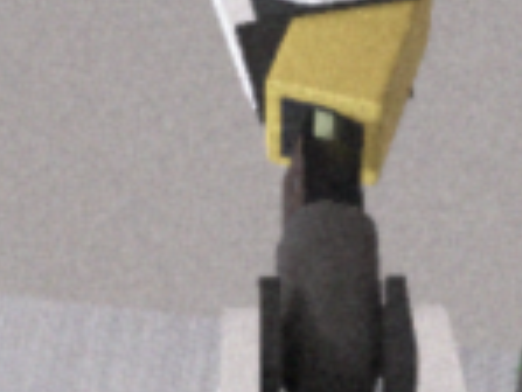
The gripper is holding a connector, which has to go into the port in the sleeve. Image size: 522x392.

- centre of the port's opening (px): (321, 136)
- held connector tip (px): (322, 163)
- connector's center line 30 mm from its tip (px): (331, 366)
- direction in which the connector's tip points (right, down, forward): [-0.02, -0.77, 0.64]
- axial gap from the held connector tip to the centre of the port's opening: 4.7 mm
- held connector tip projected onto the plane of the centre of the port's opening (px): (334, 132)
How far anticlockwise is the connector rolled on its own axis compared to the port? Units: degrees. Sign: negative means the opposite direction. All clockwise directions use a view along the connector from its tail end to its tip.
-15
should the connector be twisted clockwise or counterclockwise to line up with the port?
counterclockwise
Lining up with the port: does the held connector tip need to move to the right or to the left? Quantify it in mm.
left, 1.2 mm
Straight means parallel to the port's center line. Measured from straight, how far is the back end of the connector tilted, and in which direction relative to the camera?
12°, toward the camera
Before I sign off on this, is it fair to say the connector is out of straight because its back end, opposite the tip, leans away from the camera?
No
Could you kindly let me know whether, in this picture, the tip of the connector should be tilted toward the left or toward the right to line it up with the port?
The tip should be tilted toward the right.
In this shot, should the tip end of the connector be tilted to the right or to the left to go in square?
It should be tilted to the right.
